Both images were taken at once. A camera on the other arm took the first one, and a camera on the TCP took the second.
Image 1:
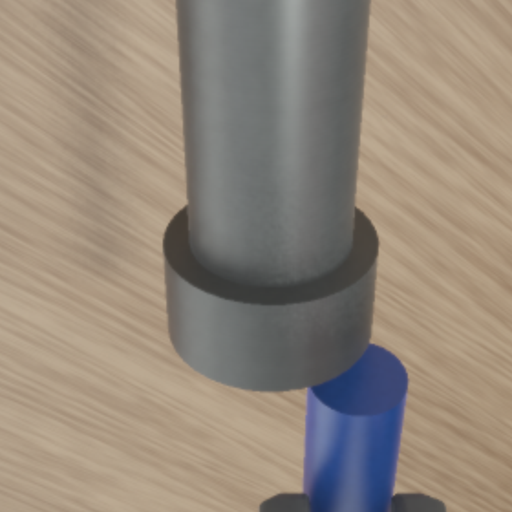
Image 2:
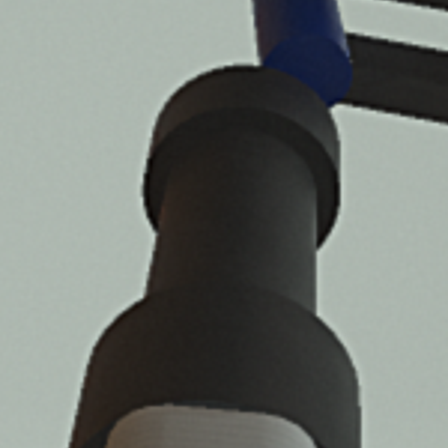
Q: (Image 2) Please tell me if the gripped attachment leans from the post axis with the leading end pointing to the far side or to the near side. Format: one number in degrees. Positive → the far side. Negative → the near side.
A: 1
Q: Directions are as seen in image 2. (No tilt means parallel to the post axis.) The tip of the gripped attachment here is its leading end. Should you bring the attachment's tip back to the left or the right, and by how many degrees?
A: The left, 5°
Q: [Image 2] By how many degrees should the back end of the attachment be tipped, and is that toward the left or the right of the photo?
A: 5°, toward the right.
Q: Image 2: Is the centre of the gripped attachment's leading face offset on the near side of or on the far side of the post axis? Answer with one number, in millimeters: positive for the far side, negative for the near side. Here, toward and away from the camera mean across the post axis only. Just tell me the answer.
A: 5.7
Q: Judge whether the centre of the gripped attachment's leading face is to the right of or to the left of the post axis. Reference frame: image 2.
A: left
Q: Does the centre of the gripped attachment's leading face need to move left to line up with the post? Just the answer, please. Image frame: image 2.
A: no
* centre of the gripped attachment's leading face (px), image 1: (270, 323)
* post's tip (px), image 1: (357, 377)
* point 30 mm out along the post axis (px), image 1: (386, 56)
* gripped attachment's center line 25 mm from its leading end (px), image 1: (272, 51)
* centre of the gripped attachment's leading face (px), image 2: (245, 148)
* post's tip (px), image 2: (306, 75)
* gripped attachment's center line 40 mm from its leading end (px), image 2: (219, 412)
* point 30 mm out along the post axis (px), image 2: (335, 252)
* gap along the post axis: 1.9 mm
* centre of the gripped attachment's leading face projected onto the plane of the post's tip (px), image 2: (244, 139)
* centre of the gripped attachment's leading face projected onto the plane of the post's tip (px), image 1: (270, 339)
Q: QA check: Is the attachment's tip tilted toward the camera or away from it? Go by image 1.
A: The tip is tilted 5° toward the camera.
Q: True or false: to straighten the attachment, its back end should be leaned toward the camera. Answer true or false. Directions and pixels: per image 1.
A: true
